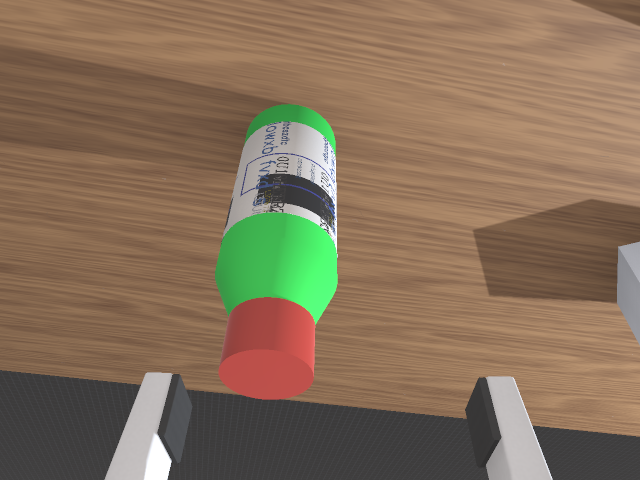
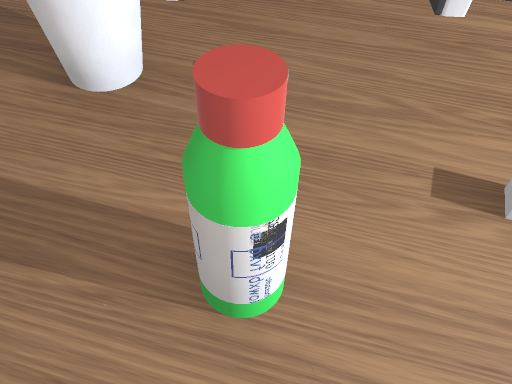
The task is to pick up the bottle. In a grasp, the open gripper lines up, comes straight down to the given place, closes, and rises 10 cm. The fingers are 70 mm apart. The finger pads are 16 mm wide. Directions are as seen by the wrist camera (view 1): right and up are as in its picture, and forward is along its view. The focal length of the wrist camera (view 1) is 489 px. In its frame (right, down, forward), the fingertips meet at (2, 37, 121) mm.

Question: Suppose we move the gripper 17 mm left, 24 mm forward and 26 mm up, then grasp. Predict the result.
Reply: It slips out as the fingers close.
